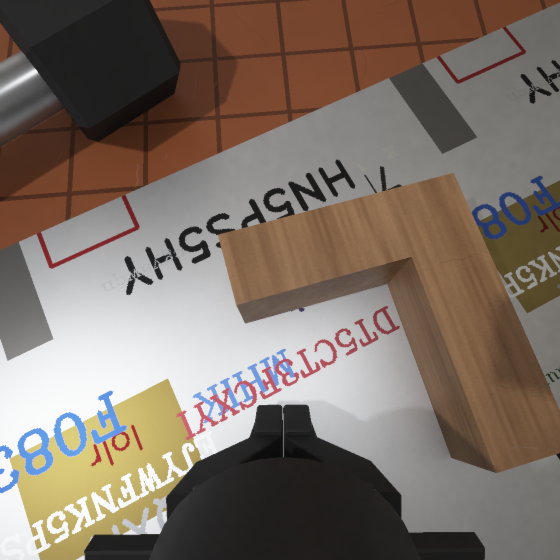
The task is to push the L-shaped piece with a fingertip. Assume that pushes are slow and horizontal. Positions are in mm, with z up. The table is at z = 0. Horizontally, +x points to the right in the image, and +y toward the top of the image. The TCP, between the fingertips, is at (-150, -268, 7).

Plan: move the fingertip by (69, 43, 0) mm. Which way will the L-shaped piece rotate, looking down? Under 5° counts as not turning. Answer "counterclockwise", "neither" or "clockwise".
counterclockwise

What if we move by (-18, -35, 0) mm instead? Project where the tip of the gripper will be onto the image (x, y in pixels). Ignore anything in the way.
(230, 549)

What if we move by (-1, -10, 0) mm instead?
(281, 471)
